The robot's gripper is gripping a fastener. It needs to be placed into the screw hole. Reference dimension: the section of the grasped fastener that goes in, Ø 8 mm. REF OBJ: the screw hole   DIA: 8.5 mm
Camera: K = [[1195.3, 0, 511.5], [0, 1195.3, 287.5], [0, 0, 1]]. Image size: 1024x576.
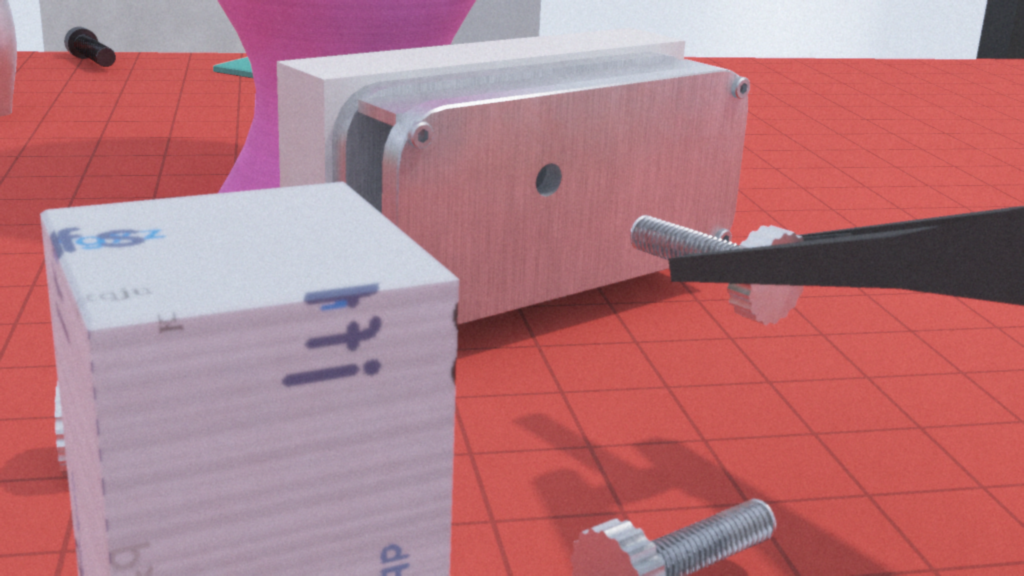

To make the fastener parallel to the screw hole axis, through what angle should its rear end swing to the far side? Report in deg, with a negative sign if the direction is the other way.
-2
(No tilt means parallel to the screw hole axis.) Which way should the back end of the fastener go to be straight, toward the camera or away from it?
Toward the camera, by 2°.
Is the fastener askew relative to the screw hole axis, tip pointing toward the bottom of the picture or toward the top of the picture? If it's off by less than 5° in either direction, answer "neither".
neither
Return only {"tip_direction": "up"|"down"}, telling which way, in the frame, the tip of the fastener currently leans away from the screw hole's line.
{"tip_direction": "down"}
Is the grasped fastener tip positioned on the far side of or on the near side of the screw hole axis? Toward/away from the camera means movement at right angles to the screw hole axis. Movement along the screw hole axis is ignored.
near side
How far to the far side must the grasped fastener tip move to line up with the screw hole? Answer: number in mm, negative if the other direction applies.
6.8
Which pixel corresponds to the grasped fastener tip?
x=641, y=232
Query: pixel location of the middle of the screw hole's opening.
x=548, y=179
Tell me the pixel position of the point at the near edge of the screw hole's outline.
x=537, y=175
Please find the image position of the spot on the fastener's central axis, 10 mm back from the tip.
x=675, y=243
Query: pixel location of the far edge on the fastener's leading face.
x=651, y=236
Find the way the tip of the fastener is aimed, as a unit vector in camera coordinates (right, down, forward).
[-0.66, -0.28, 0.70]
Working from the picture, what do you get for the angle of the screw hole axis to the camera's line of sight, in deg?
44
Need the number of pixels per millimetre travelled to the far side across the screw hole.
2.9
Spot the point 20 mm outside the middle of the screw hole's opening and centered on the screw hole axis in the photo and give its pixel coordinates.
x=603, y=201
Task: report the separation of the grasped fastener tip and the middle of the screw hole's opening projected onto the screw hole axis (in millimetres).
40.6
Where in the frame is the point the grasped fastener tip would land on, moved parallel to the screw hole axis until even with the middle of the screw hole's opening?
x=525, y=184
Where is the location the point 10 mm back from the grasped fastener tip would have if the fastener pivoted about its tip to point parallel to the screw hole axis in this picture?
x=674, y=245
